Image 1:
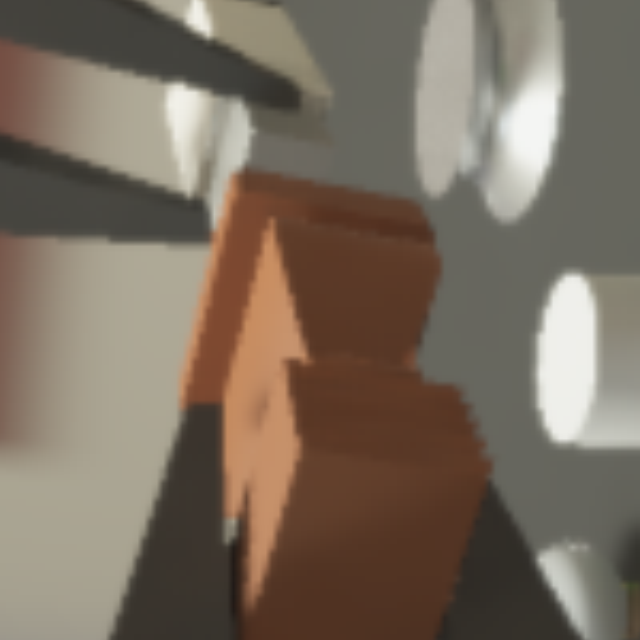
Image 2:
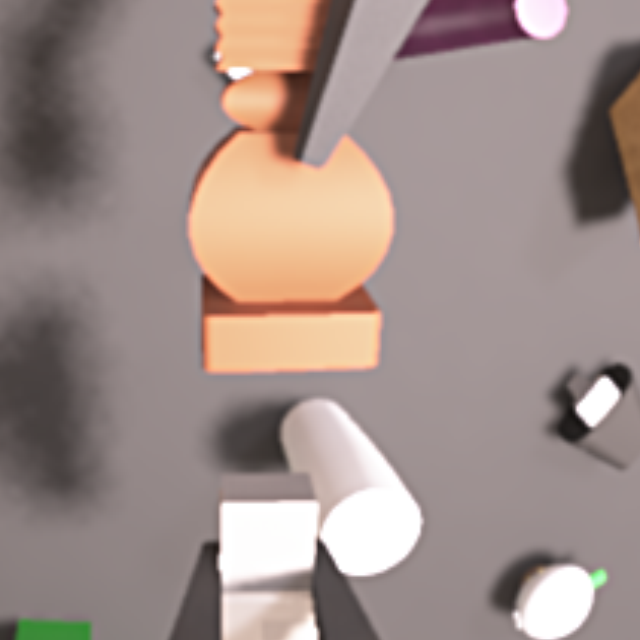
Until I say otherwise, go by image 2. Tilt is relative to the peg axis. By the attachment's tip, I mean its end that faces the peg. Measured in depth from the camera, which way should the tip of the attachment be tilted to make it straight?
Toward the camera
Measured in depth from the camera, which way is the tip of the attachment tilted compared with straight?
Away from the camera
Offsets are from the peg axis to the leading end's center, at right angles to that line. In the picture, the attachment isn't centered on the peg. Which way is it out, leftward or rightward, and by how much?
Rightward, 2.0 mm
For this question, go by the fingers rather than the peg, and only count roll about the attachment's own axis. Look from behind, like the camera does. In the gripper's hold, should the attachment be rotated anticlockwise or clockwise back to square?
It should be rotated anticlockwise by 14 degrees.
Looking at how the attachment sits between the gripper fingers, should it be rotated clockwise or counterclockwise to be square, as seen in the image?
Counterclockwise
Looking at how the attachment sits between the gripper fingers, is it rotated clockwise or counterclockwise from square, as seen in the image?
Clockwise
